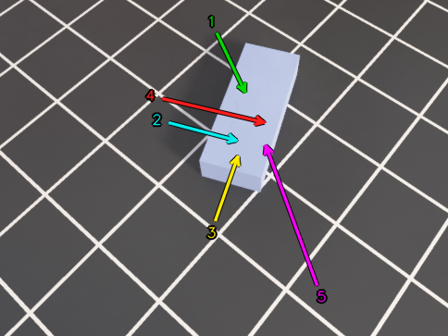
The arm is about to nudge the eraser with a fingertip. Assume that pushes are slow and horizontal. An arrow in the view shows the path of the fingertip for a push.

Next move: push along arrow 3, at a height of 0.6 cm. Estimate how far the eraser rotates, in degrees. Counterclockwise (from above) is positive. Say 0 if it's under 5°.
0
